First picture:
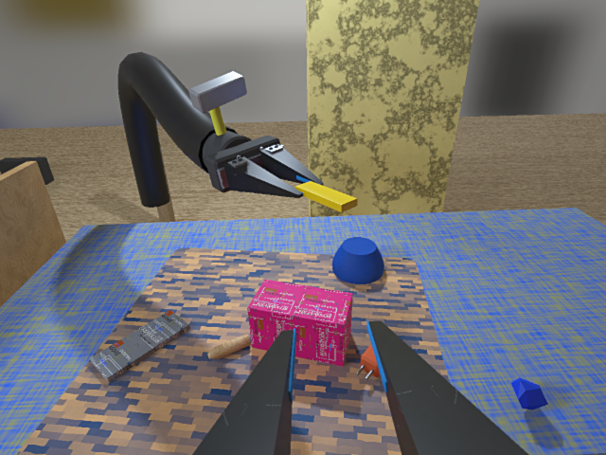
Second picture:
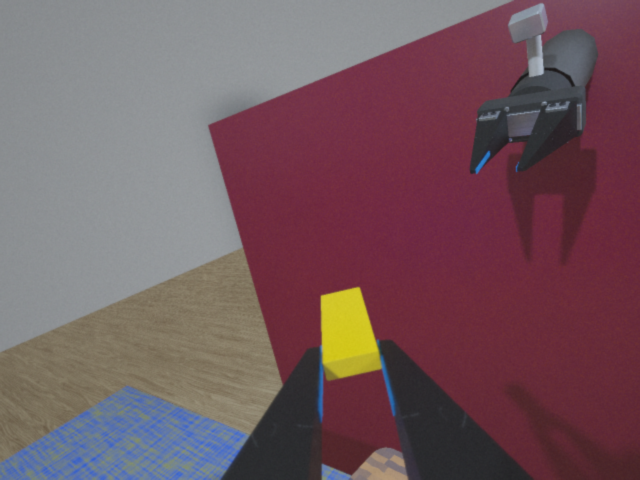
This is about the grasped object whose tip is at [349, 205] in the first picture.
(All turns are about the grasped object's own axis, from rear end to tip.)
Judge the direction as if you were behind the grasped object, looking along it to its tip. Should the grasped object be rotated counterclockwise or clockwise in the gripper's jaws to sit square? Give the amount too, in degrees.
6° clockwise
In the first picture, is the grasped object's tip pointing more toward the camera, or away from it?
Toward
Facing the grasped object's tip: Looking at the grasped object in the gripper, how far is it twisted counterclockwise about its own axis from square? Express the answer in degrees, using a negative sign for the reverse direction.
-6
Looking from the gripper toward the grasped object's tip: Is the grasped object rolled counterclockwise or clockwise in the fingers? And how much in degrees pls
6° counterclockwise
